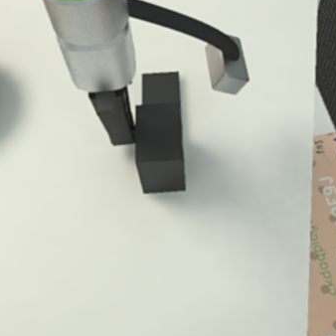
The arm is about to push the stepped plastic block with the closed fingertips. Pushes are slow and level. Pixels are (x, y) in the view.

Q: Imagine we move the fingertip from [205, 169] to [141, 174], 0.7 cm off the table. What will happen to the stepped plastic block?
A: It slides, and turns clockwise by about 35° (seen from above).
